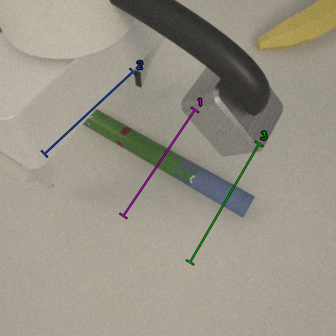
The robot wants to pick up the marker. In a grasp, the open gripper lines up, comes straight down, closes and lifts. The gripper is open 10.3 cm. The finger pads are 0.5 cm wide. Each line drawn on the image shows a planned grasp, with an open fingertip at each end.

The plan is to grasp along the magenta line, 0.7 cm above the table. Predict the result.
It's held firmly, and lifts cleanly.
